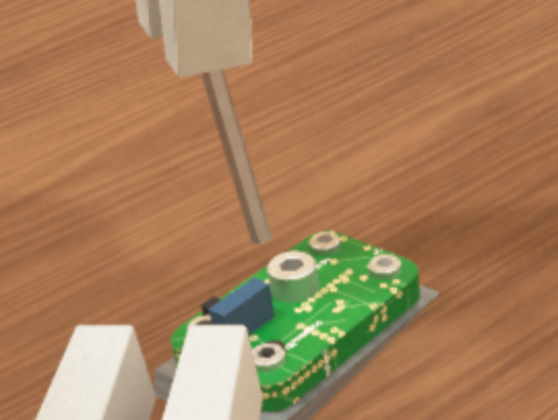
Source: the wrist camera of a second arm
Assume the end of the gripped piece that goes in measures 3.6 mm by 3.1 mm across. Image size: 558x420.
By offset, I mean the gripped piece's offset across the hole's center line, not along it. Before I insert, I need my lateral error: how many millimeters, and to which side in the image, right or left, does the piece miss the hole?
4 mm, left

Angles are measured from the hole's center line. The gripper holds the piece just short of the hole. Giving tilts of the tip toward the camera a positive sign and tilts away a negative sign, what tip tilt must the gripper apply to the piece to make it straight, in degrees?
-6°

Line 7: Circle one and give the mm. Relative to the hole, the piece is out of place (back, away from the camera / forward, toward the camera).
Forward, toward the camera, 4 mm

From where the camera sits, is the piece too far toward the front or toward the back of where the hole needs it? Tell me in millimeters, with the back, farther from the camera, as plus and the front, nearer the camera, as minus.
-4 mm

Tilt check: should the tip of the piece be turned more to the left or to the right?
left

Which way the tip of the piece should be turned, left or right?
It should be turned to the left.

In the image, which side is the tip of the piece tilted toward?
Right
